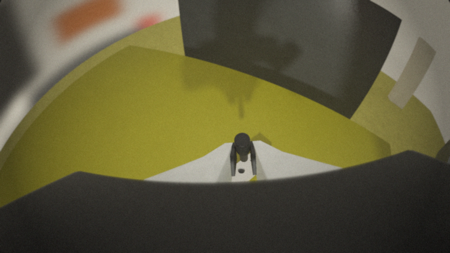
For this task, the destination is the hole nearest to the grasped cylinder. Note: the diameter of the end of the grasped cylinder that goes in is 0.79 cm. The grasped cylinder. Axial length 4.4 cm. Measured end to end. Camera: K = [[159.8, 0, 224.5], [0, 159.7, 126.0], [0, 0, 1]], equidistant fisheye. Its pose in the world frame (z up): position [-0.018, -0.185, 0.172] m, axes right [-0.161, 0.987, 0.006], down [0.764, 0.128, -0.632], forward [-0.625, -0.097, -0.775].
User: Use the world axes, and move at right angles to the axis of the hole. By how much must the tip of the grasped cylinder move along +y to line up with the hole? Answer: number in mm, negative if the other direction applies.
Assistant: 0.4
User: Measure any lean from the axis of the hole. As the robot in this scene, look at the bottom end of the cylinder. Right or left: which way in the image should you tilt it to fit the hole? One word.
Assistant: left
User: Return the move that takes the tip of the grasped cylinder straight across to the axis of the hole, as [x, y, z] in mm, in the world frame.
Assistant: [-1.6, 0.4, 0.0]
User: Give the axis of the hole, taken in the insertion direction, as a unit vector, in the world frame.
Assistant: [0.00, 0.00, -1.00]
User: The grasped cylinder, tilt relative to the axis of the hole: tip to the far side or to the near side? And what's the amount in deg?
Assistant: 12 degrees to the far side
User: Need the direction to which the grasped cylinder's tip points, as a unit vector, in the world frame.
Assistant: [-0.19, 0.11, -0.97]
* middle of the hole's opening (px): [241, 170]
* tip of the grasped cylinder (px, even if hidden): [243, 158]
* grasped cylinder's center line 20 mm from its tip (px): [243, 151]
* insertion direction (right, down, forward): [-0.01, 0.63, 0.77]
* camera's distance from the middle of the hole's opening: 18.5 cm
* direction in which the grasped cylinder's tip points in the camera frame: [0.14, 0.49, 0.86]
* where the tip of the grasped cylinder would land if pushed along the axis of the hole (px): [240, 171]
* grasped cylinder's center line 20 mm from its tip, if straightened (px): [246, 147]
